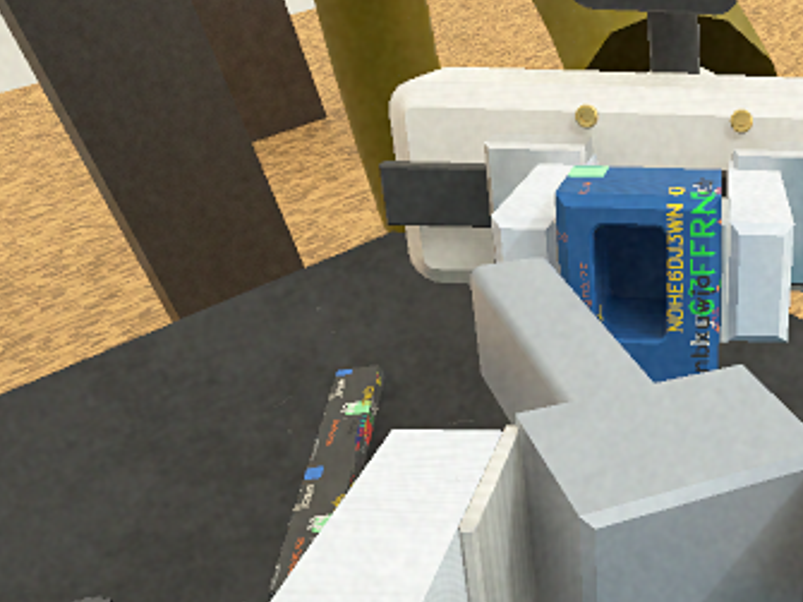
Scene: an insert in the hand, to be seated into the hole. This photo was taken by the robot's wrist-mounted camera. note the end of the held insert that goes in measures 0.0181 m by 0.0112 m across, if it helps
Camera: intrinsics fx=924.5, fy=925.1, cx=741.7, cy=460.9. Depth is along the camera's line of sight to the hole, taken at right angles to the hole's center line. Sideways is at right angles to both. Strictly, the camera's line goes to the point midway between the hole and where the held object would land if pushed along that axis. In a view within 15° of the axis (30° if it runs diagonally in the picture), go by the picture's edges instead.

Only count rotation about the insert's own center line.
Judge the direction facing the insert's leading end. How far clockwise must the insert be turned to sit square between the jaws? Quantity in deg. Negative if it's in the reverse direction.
2
